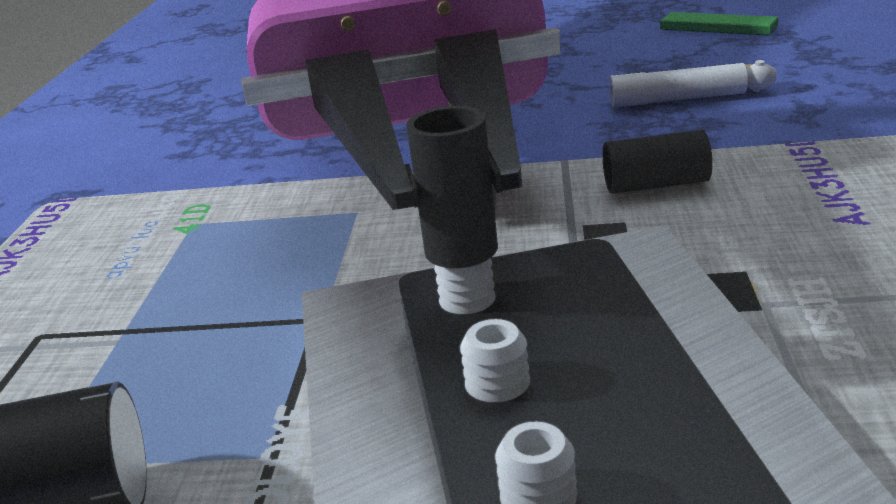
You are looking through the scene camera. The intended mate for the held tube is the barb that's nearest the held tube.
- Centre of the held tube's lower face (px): (461, 250)
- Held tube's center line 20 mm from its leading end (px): (453, 183)
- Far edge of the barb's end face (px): (460, 244)
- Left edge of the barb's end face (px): (439, 257)
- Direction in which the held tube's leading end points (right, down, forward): [0.11, 0.87, 0.49]
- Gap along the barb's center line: 1.6 mm
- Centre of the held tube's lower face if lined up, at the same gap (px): (461, 250)
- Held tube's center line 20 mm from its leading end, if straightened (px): (453, 183)
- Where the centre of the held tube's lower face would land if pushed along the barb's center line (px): (461, 255)
